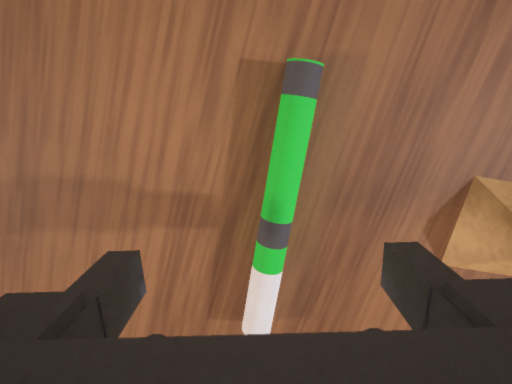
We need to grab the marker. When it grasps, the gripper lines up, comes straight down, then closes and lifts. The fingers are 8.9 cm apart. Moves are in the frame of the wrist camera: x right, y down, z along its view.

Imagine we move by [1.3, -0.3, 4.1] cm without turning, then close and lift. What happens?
It's held firmly, and lifts cleanly.

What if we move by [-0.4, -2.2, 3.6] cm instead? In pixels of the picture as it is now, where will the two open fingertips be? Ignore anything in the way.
[163, 207] and [341, 201]

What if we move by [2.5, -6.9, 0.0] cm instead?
[210, 87] and [449, 78]

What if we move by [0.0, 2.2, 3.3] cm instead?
[170, 296] and [351, 291]
